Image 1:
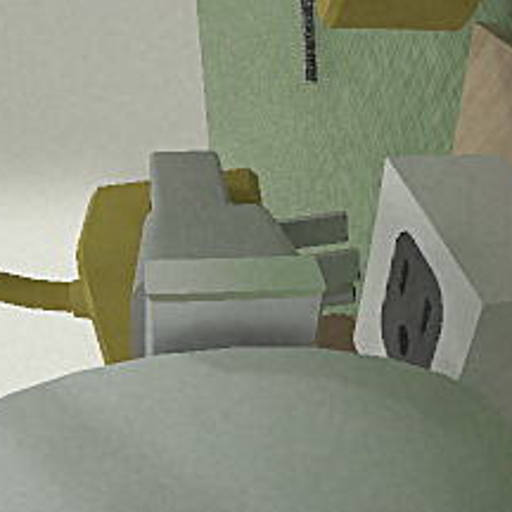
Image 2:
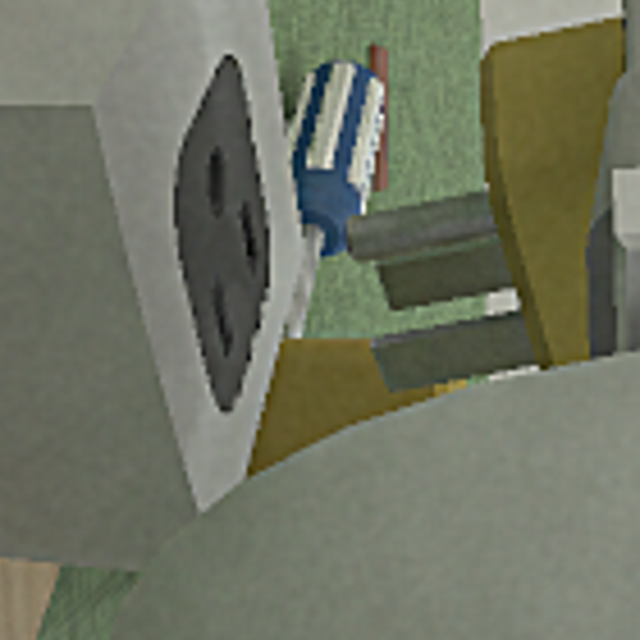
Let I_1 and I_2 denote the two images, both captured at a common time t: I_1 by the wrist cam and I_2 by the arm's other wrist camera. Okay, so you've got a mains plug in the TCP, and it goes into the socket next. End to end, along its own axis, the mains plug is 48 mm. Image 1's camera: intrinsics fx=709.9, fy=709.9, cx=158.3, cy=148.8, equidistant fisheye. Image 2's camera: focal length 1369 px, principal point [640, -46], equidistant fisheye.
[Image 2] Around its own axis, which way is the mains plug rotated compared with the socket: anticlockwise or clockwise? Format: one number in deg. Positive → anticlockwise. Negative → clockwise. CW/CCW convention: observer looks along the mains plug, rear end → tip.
1
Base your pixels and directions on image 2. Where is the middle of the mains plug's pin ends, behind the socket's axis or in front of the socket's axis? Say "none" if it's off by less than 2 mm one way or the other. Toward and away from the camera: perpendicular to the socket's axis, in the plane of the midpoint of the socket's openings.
Behind
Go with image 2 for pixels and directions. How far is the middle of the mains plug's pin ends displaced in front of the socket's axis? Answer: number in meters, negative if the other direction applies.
-0.0096
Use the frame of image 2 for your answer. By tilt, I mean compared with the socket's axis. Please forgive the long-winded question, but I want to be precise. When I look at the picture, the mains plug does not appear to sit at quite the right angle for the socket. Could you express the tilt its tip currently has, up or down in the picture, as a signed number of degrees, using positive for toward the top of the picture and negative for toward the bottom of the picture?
-11°
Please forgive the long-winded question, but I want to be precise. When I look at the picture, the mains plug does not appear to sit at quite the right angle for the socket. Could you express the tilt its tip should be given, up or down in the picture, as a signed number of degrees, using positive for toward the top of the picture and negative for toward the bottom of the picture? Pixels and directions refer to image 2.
+11°
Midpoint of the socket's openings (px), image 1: [408, 317]
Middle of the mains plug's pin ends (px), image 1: [353, 266]
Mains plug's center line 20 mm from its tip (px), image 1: [248, 280]
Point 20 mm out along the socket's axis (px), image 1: [310, 324]
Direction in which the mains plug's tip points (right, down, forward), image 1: [0.98, -0.13, -0.12]
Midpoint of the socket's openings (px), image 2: [227, 233]
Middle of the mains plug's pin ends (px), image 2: [366, 286]
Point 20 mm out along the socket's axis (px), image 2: [436, 235]
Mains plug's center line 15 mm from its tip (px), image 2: [512, 258]
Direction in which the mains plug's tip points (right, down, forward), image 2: [-0.98, 0.21, -0.04]
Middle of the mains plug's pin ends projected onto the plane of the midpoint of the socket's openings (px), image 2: [253, 284]
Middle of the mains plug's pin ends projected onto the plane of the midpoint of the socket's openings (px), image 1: [410, 263]
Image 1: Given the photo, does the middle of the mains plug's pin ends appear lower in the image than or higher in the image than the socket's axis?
Higher
